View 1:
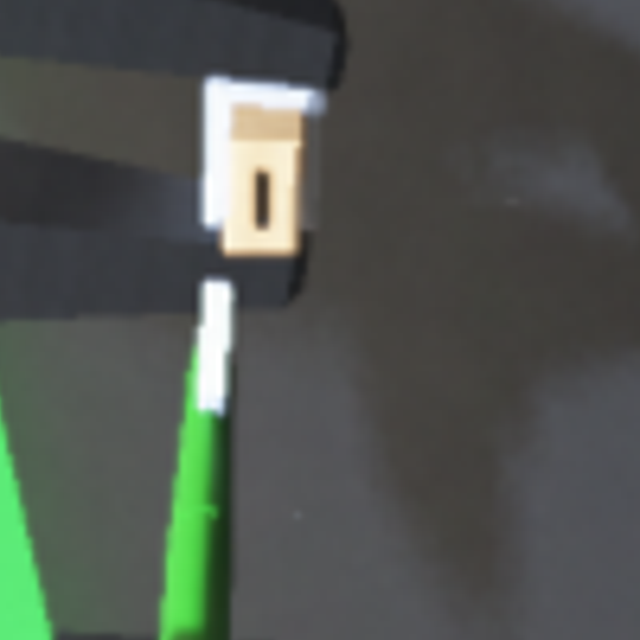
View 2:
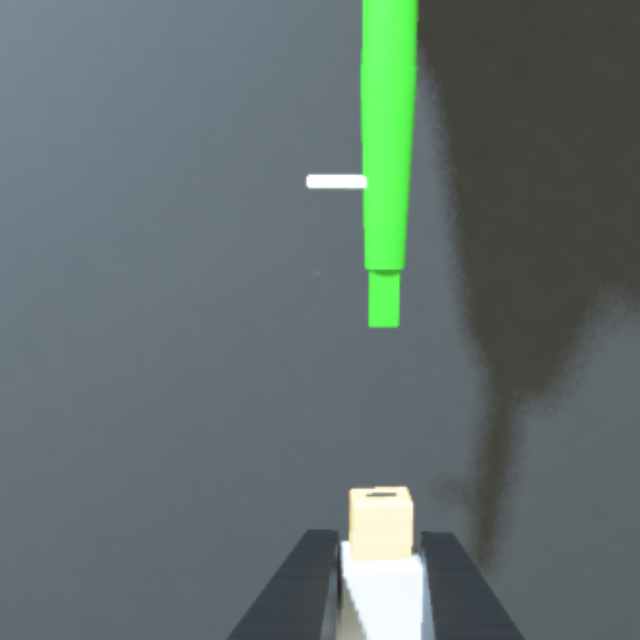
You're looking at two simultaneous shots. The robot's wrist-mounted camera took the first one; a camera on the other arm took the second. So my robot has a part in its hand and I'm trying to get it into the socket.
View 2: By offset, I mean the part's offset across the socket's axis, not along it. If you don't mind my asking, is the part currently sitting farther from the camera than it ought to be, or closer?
closer
